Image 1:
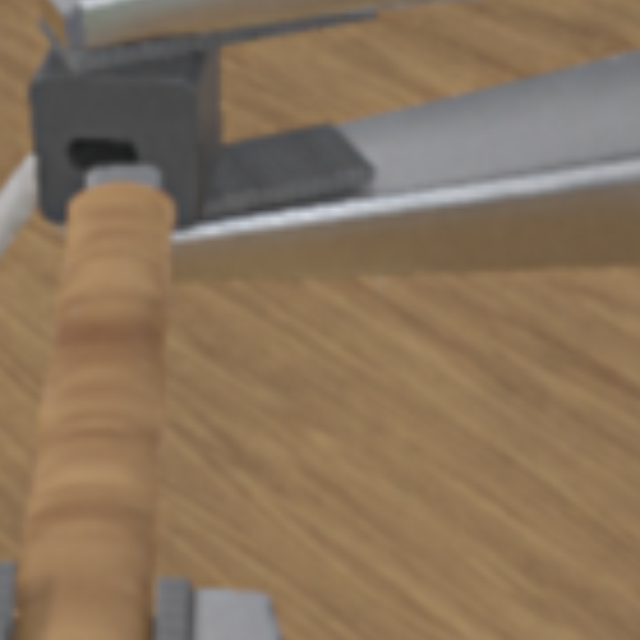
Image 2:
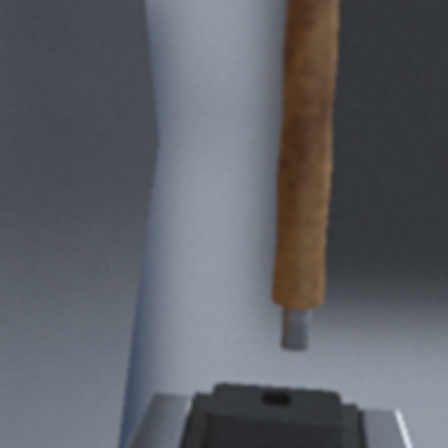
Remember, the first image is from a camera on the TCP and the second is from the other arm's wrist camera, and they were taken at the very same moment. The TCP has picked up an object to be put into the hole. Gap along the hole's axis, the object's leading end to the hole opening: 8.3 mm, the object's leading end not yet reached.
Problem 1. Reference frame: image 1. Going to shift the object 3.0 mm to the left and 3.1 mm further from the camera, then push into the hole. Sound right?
No. Tilt the object's tail end 8 deg to the left, pivoting on its tip. Then make that move, and guide it straight in.
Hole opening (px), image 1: [102, 155]
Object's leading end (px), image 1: [124, 181]
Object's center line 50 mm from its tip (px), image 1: [91, 527]
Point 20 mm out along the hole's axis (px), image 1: [59, 257]
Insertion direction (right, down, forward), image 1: [0.19, -0.51, 0.84]
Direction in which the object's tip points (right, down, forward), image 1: [0.05, -0.54, 0.84]
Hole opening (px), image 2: [276, 398]
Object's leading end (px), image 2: [294, 342]
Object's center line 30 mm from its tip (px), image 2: [307, 97]
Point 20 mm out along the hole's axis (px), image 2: [287, 244]
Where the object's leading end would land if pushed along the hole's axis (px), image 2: [289, 407]
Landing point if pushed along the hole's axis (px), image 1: [140, 141]
